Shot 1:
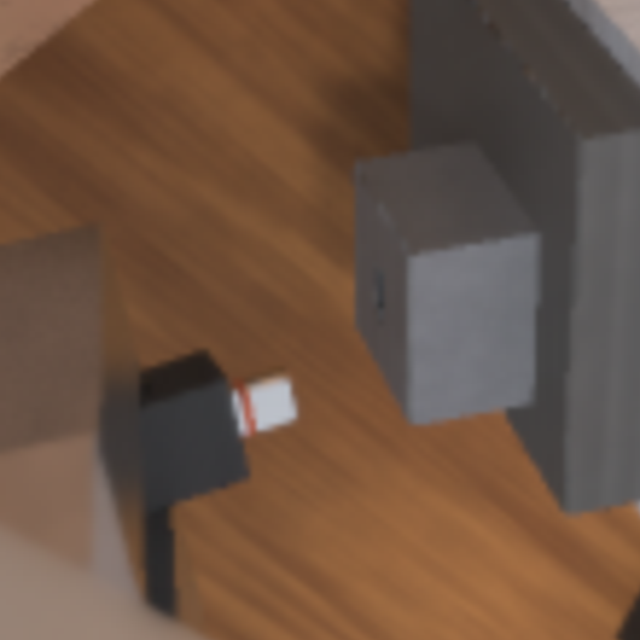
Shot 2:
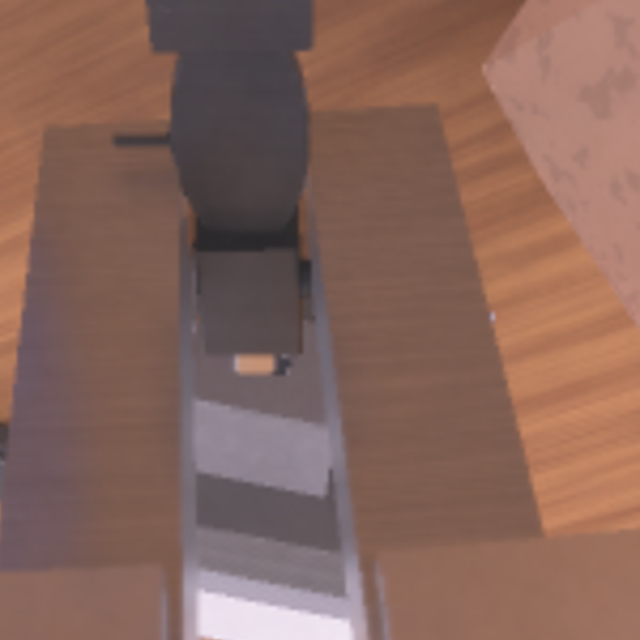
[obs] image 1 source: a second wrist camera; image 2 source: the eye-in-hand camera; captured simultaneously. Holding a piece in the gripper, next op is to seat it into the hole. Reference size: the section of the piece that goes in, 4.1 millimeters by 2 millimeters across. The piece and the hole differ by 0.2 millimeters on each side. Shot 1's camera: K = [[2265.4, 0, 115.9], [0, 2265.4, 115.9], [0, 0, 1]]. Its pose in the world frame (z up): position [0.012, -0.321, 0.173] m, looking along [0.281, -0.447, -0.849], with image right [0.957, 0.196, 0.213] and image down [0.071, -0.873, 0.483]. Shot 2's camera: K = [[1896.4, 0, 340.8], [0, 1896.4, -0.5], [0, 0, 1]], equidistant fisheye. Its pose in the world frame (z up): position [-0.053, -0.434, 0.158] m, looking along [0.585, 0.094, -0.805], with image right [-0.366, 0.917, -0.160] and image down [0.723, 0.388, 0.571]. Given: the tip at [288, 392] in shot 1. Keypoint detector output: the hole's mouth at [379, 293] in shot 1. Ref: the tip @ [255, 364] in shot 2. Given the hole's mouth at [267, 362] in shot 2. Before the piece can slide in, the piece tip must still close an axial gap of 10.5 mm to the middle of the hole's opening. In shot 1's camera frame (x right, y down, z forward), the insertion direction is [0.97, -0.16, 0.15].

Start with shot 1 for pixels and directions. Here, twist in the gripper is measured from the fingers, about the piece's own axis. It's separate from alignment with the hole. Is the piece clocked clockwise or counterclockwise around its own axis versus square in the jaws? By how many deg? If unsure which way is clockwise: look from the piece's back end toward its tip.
Can't tell exactly from this view: somewhere between 18.0° clockwise and 12.0° counterclockwise. I'd look again from closer, or from another side.

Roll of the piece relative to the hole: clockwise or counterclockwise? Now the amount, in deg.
Can't tell exactly from this view: somewhere between 15.0° clockwise and 15.0° counterclockwise. I'd look again from closer, or from another side.

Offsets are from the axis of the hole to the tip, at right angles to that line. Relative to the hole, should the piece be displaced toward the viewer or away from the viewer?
Away from the viewer

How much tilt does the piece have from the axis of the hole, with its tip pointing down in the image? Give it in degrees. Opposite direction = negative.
-8.0

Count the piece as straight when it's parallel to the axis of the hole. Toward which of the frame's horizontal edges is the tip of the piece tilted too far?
Toward the top edge

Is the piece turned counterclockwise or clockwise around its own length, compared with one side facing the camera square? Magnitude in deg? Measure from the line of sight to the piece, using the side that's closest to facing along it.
Can't tell exactly from this view: probably between 63.0° clockwise and 13.0° clockwise. I'd look again from closer, or from another side.
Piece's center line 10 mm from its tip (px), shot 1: [163, 435]
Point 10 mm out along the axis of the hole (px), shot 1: [258, 315]
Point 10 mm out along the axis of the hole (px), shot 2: [276, 292]
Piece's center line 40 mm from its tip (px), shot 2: [234, 37]
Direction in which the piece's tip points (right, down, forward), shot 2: [0.01, 0.76, 0.65]
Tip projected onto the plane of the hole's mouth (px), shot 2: [246, 438]
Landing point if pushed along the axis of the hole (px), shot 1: [421, 367]
